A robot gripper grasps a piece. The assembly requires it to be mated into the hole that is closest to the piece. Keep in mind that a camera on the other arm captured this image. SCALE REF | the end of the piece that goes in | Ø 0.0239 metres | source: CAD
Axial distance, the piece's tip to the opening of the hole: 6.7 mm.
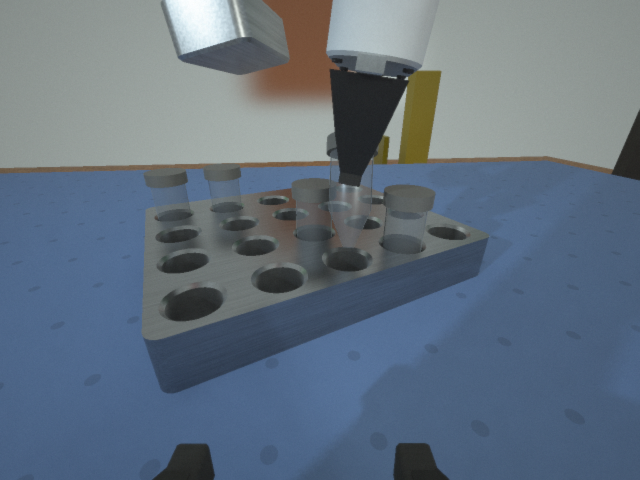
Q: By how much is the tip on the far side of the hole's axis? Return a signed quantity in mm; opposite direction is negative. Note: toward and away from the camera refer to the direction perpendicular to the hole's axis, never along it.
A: 0

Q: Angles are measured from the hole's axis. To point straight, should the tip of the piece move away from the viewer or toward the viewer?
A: away

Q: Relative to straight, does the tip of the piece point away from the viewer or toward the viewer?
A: toward

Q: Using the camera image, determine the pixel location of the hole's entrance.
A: [347, 258]

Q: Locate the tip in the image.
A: [348, 247]

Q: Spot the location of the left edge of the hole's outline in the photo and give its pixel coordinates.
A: [325, 256]

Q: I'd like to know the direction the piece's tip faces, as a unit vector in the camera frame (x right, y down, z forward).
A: [-0.04, 1.00, 0.01]

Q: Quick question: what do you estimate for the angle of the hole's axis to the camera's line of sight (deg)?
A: 61

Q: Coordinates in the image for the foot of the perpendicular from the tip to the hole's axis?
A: [347, 247]

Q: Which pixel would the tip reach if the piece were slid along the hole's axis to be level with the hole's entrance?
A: [347, 258]

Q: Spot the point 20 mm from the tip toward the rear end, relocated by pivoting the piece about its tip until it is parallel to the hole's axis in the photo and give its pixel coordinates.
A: [350, 214]
